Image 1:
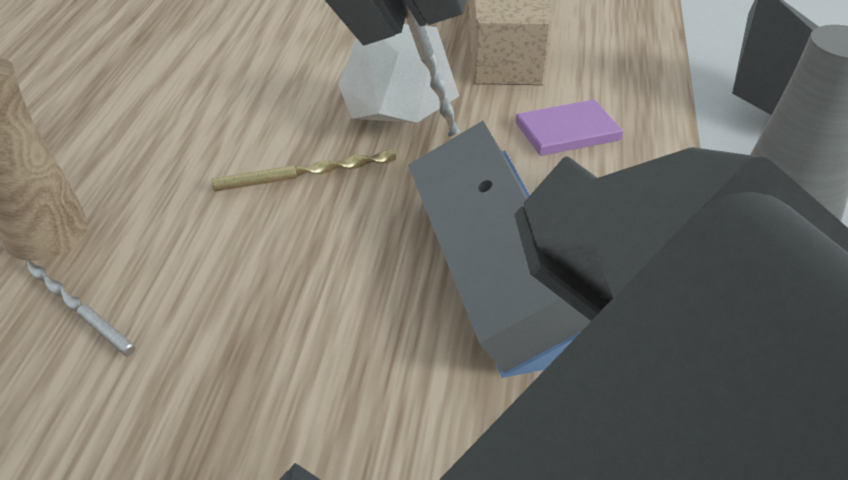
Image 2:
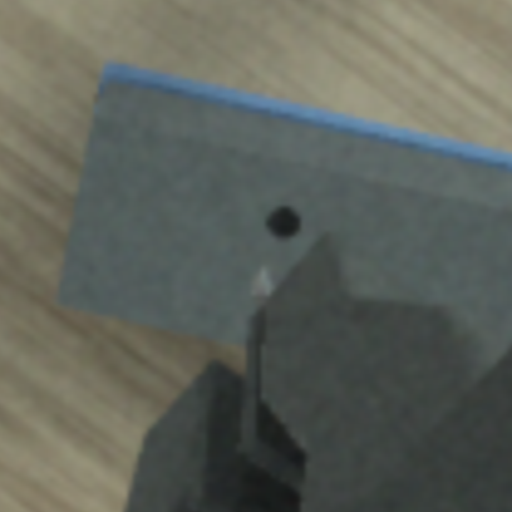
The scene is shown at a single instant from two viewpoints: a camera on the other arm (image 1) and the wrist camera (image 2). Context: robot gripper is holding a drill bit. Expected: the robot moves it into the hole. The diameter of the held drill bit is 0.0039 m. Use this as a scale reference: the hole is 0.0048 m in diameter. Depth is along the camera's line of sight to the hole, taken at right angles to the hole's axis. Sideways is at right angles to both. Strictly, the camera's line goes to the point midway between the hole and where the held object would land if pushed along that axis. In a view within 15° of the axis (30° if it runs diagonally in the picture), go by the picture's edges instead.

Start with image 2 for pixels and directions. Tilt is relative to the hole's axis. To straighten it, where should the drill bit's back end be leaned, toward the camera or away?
It should be leaned away from the camera.

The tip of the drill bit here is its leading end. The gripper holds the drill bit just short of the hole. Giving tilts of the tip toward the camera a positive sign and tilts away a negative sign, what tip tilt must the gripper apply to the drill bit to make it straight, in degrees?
+9°

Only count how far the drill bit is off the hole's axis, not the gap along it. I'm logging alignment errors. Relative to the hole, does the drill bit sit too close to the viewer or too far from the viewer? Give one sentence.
It sits too close to the viewer.

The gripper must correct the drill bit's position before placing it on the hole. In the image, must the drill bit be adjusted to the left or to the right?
To the right

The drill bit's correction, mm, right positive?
2.3 mm
